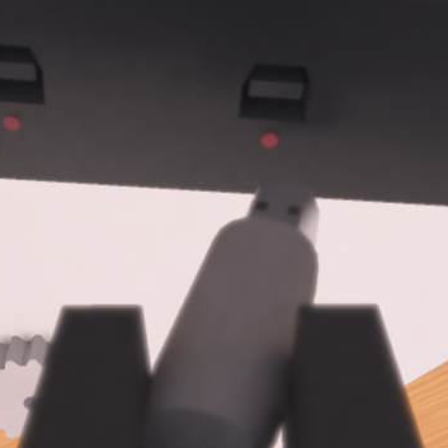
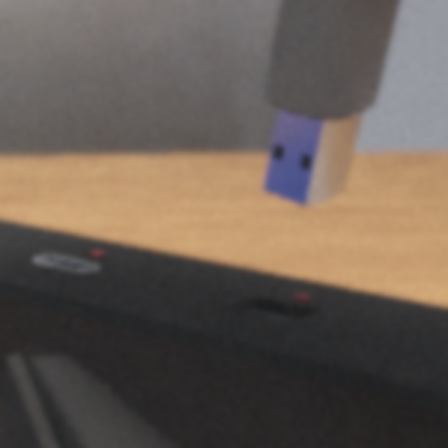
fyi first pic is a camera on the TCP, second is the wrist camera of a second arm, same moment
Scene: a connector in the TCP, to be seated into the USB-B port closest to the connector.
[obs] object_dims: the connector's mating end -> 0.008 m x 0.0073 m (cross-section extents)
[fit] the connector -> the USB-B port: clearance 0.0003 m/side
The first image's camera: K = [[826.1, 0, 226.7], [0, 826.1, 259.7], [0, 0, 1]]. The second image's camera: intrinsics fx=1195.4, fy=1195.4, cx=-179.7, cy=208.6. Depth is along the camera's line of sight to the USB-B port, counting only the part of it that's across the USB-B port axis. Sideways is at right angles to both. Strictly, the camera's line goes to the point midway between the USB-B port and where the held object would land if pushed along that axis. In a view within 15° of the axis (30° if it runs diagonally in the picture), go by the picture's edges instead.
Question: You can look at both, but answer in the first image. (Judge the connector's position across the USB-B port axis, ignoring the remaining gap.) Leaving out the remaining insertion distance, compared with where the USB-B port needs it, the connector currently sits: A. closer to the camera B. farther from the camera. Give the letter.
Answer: B
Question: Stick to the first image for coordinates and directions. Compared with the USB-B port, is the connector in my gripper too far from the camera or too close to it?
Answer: It's too far from the camera.
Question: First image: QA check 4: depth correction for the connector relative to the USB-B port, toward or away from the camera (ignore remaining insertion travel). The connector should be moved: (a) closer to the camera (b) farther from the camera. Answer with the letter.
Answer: a
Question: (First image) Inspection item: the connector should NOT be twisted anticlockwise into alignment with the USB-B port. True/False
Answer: True
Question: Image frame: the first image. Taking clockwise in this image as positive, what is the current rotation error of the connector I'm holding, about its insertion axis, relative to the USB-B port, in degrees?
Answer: -5°
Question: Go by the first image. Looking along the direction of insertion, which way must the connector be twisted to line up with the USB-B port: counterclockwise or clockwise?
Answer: clockwise
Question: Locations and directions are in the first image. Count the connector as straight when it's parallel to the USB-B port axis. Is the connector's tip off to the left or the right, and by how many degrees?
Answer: The right, 13°
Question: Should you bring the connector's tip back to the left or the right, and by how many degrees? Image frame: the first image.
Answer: The left, 13°
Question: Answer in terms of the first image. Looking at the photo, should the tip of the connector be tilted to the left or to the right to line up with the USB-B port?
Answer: To the left.
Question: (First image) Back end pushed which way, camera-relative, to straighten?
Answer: Away from the camera.
